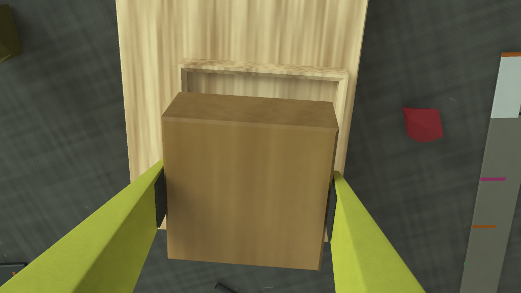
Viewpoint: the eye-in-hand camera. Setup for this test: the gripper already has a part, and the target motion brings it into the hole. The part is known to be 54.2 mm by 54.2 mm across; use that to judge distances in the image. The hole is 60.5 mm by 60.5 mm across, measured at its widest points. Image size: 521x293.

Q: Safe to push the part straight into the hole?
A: Yes. It's lined up and straight, so guide it straight in.
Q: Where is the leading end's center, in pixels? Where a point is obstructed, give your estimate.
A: x=252, y=163
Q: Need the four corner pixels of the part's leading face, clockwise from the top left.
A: x=182, y=93, x=328, y=103, x=314, y=226, x=185, y=216
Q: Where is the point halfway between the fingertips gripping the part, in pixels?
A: x=249, y=182
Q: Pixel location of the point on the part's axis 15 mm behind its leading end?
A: x=249, y=183
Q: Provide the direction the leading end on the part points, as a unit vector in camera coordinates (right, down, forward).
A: [0.06, -0.42, 0.91]
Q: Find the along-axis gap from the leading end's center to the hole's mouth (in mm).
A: 19.7
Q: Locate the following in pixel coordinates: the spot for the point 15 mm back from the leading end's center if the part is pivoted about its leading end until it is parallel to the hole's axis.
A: x=249, y=183
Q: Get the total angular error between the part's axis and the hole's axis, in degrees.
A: 0
